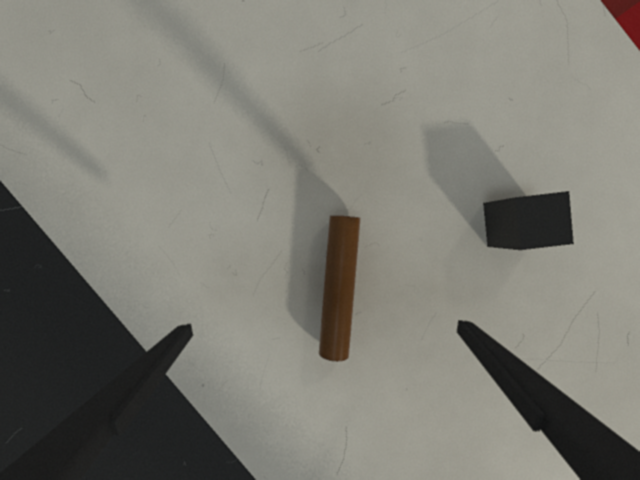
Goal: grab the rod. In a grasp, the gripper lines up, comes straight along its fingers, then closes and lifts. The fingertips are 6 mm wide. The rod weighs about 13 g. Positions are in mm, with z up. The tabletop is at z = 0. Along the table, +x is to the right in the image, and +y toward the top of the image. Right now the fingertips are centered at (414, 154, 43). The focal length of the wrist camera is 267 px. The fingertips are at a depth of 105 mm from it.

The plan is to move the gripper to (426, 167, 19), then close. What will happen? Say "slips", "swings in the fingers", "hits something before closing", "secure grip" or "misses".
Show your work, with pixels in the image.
Open fingertips: (239, 284) and (456, 280)
Their height above the table: 19 mm
Way in: clear.
Between the pads: nothing. They close 3 mm short of it.
Answer: misses

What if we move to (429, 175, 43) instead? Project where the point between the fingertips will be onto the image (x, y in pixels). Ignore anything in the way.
(361, 273)
